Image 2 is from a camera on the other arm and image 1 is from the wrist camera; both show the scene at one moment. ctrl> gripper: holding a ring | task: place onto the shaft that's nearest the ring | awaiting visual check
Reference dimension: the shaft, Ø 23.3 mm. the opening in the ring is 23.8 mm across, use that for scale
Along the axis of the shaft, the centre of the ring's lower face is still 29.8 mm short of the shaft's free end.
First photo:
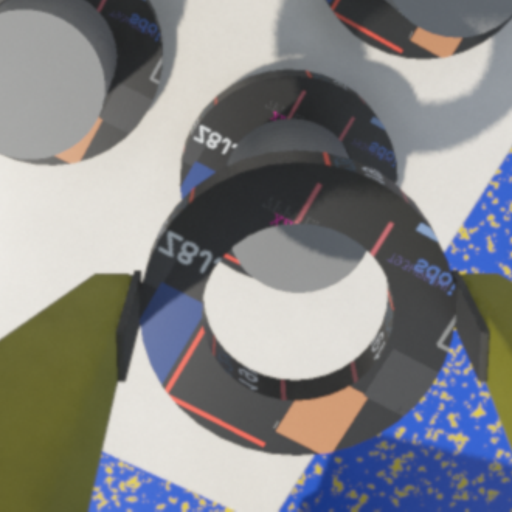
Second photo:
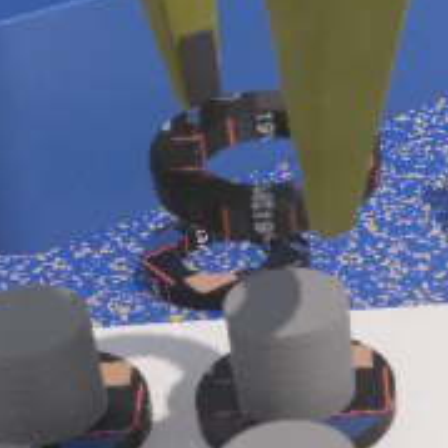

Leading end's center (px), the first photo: [295, 295]
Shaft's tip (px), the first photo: [301, 226]
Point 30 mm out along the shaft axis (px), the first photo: [325, 312]
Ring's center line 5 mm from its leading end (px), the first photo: [297, 312]
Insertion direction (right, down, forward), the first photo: [-0.06, -0.25, 0.97]
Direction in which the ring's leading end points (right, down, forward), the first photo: [0.00, -0.22, 0.97]
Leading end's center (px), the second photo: [268, 173]
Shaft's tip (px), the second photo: [286, 300]
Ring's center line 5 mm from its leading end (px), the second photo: [266, 148]
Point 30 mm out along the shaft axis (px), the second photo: [270, 160]
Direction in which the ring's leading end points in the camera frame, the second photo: [-0.03, 0.77, 0.64]
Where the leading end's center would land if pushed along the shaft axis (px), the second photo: [285, 314]
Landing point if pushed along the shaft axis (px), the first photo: [277, 212]
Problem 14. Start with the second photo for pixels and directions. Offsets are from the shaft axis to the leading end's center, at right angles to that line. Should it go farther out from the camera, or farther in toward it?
Farther out from the camera, 5 mm.
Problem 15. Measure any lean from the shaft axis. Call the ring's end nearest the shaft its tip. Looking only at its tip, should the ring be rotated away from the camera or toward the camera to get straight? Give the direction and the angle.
Toward the camera, 3.7°
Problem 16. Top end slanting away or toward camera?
toward
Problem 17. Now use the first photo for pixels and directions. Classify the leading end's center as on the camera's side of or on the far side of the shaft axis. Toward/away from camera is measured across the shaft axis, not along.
Camera's side
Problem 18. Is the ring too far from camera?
No
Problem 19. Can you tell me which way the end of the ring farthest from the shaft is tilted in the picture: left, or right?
Left
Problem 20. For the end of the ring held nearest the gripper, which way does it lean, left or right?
left
